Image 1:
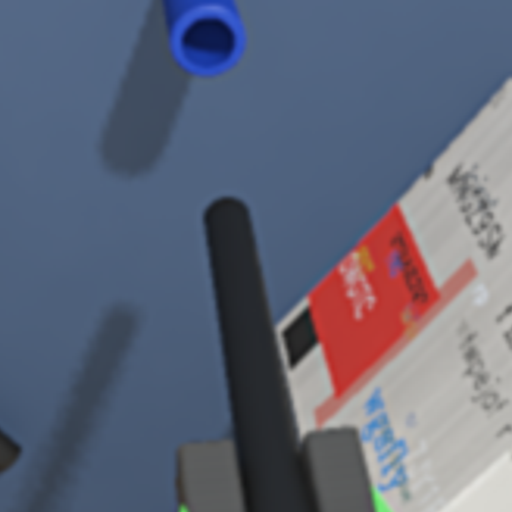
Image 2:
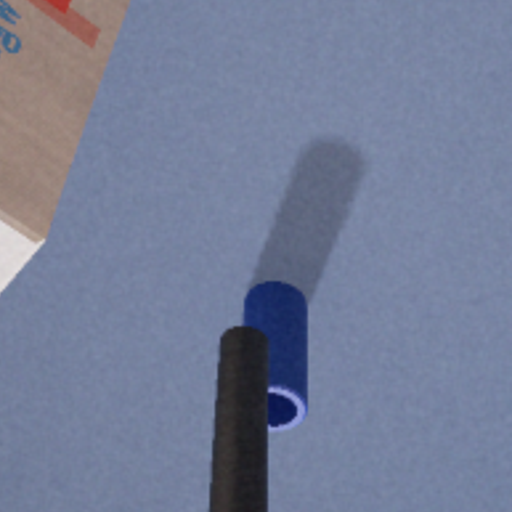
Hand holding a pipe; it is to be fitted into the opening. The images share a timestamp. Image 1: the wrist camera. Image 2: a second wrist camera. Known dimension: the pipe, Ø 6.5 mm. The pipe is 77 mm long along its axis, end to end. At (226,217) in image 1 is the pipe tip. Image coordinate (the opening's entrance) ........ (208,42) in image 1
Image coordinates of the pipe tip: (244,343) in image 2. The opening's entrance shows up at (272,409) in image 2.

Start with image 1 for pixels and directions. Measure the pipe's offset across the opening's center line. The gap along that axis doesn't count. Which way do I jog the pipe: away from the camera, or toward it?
toward
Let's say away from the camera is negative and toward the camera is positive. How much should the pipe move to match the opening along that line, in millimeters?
+22.1 mm
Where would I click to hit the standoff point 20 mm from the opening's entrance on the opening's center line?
(223,103)
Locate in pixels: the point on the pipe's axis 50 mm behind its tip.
(268,454)
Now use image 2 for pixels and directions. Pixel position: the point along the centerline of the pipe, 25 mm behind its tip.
(238,487)
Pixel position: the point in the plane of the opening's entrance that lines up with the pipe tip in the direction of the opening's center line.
(247,299)
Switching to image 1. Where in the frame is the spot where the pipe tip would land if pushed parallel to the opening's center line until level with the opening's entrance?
(220,186)
